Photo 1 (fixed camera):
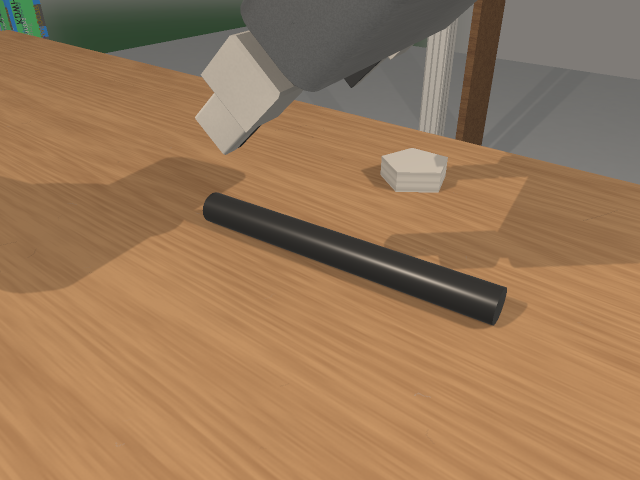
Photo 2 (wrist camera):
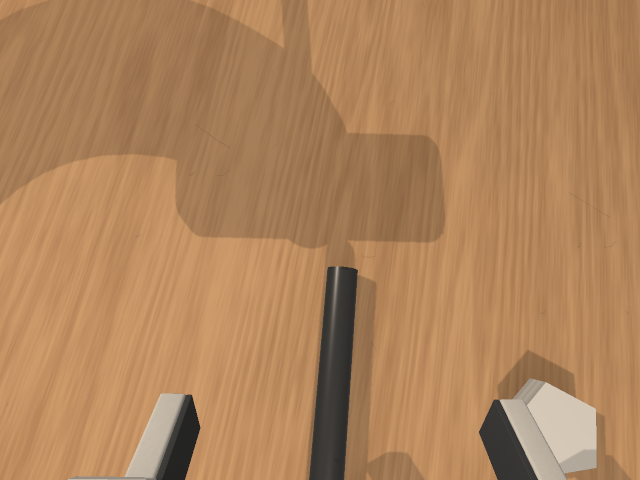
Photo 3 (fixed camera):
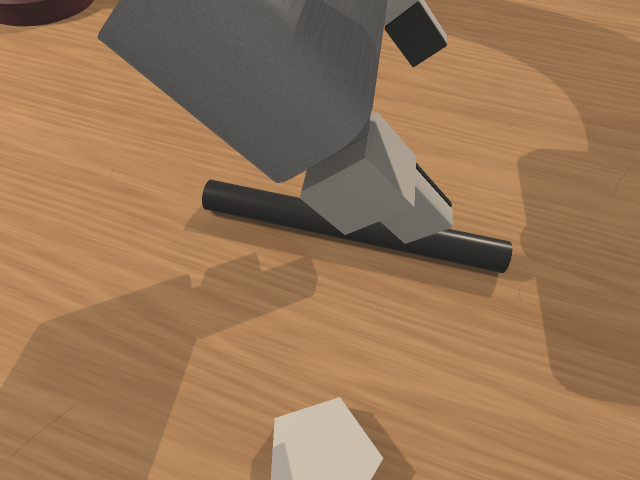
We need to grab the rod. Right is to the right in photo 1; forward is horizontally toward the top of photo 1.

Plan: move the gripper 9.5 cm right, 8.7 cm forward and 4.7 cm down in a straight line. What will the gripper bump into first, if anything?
Nothing
